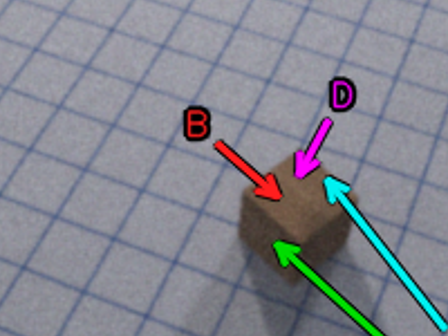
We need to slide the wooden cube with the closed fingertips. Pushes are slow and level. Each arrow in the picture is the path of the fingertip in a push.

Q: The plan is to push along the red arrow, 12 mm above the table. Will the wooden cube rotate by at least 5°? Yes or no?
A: No
